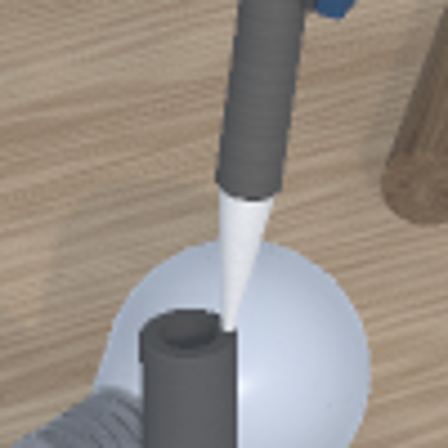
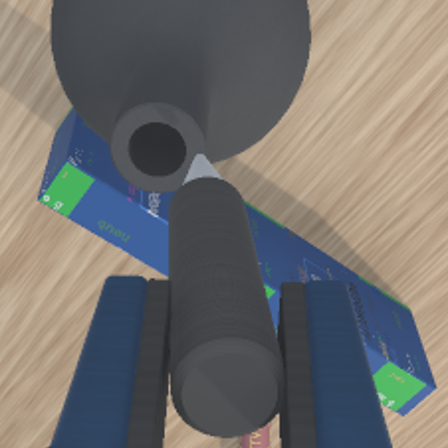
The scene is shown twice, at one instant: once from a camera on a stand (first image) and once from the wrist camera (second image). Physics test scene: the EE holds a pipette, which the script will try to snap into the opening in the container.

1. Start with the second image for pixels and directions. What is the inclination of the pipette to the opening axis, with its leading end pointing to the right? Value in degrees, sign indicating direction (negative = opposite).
-3
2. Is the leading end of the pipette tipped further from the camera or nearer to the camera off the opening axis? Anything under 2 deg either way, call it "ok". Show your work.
If it were straight, the pipette would be seen about 24° from end-on
It's seen about 17° from end-on
Its back end leans 24 - 17 = 7° nearer to the camera, so its leading end points further from the camera
Answer: further
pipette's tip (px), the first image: (227, 329)
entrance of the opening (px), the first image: (188, 333)
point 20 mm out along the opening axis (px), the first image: (187, 227)
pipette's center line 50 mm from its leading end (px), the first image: (267, 47)
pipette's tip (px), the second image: (200, 159)
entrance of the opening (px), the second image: (157, 150)
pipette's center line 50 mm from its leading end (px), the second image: (215, 285)
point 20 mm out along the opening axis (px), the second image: (145, 204)
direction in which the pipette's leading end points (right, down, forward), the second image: [-0.04, -0.47, 0.88]
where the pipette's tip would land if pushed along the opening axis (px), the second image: (200, 152)
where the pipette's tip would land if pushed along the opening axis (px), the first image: (228, 343)
